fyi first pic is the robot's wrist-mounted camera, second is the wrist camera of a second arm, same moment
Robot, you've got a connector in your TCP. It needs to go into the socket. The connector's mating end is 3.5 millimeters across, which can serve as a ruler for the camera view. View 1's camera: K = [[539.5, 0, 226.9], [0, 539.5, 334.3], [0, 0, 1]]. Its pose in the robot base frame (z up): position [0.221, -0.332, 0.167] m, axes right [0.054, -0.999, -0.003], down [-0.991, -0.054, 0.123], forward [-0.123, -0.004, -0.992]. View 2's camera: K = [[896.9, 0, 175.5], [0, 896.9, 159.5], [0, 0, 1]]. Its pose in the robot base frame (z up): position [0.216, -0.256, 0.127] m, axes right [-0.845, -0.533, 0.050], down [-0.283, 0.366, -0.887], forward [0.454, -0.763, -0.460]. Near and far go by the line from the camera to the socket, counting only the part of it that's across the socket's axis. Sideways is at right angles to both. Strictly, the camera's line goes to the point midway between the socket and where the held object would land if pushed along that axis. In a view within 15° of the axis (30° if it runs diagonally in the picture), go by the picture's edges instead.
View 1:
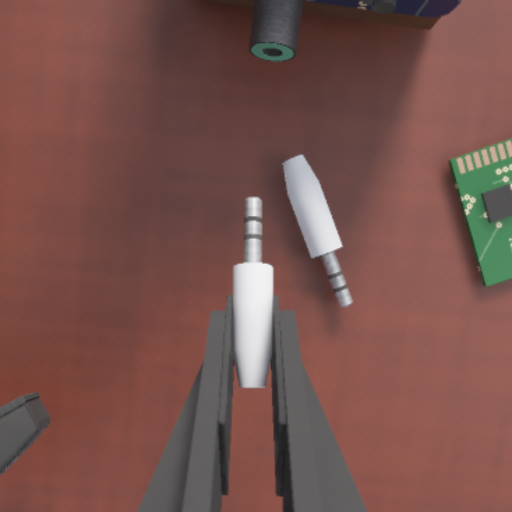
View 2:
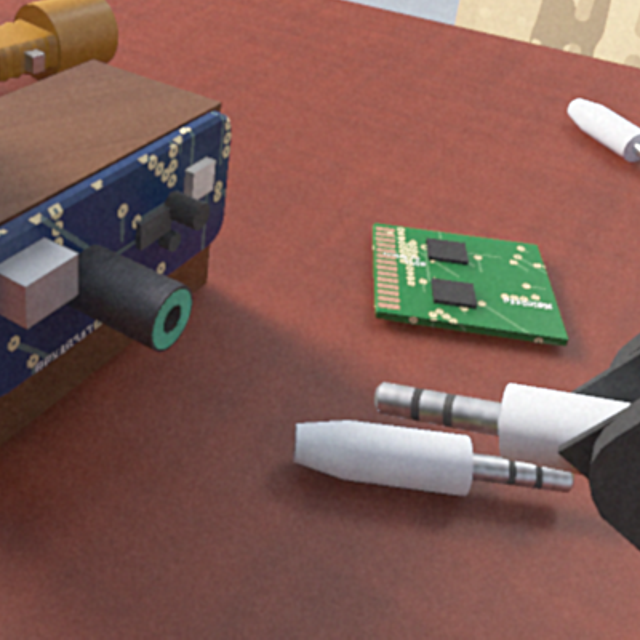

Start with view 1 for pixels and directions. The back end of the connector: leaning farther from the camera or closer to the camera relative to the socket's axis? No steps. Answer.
Closer

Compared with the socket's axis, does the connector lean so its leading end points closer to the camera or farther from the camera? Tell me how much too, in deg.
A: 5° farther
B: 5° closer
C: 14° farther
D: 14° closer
C

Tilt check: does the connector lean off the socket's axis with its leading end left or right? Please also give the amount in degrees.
7° left

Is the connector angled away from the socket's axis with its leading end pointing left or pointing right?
Left

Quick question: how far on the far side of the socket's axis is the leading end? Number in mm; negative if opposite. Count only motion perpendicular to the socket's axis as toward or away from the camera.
-3.5
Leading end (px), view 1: [252, 198]
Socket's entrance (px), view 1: [272, 52]
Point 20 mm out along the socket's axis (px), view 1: [259, 155]
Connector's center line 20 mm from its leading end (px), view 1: [252, 298]
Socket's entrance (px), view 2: [172, 319]
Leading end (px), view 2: [378, 397]
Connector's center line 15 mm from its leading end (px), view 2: [516, 423]
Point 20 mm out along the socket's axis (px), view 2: [305, 384]
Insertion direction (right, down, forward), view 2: [-0.81, -0.31, 0.51]
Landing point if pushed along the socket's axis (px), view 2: [172, 298]
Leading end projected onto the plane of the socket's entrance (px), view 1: [272, 44]
